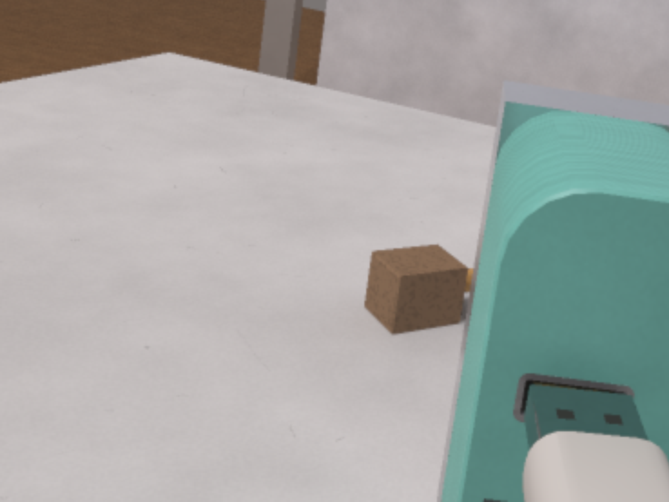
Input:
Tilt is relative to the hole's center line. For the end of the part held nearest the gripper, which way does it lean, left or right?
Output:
right
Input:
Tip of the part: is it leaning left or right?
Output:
Left.
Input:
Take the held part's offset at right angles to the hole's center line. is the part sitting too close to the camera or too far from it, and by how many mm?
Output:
too close to the camera, 2 mm
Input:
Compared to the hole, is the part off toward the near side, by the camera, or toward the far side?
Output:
Toward the near side, 2 mm.
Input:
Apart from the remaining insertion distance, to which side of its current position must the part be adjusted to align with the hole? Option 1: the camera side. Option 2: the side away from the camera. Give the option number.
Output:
2
